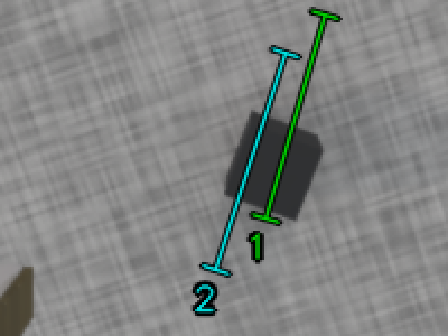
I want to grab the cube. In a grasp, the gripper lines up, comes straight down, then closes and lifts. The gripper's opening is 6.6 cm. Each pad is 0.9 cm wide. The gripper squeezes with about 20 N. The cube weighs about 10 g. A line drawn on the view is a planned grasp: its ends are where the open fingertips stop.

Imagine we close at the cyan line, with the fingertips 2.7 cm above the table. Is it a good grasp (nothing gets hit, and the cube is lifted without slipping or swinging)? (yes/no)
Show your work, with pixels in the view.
Open fingertips: (215, 269) and (285, 53)
Way in: clear.
Between the pads: nothing. They close 0.4 cm short of it.
Answer: no
